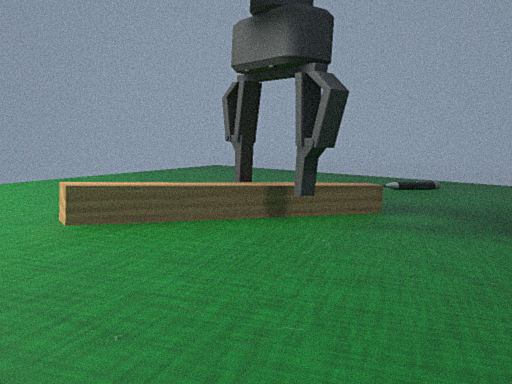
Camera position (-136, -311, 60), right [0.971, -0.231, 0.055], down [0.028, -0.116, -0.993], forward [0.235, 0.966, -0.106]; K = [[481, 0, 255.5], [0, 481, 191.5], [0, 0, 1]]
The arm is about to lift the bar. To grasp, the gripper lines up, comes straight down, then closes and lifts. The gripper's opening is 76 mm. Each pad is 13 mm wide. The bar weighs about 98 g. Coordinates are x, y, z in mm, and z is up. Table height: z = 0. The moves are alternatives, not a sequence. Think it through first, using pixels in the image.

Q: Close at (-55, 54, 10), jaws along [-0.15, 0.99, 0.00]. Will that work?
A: Open fingertips: (230, 197) and (264, 211)
Their height above the table: 10 mm
Way in: clear.
The fingers overlap it by 15 mm from their tips.
Width at the pads: 24 mm
Once gripped, the pads press on it about 10° from head-on.
Weight: about 98 g
Center of mass: (246, 199), 2 mm horizontally from the middle of where it's gripped
The pads can hold that.
Answer: Yes

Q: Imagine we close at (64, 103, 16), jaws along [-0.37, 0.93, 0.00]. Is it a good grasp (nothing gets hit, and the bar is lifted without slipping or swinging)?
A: Open fingertips: (331, 189) and (391, 199)
Their height above the table: 16 mm
Way in: clear.
The fingers overlap it by 10 mm from their tips.
Width at the pads: 23 mm
Once gripped, the pads press on it head-on.
Weight: about 98 g
Center of mass: (246, 199), 126 mm horizontally from the middle of where it's gripped
The pads can hold that.
Answer: Yes.

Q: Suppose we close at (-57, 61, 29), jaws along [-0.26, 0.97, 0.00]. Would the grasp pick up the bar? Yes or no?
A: Open fingertips: (223, 174) and (266, 183)
Their height above the table: 29 mm
Way in: clear.
Between the pads: nothing. They close 4 mm short of it.
Answer: No

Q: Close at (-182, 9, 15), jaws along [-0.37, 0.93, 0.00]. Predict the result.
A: Open fingertips: (50, 194) and (80, 210)
Their height above the table: 15 mm
Way in: clear.
The fingers overlap it by 10 mm from their tips.
Width at the pads: 22 mm
Once gripped, the pads press on it head-on.
Weight: about 98 g
Center of mass: (246, 199), 136 mm horizontally from the middle of where it's gripped
The pads can hold that.
Answer: It's held firmly, and lifts cleanly.
